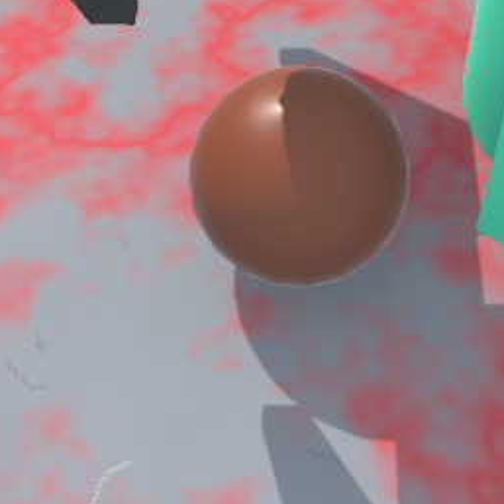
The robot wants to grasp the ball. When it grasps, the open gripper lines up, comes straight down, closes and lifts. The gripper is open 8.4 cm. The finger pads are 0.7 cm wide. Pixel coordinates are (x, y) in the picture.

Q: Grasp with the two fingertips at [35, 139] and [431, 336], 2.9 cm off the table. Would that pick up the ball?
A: No.
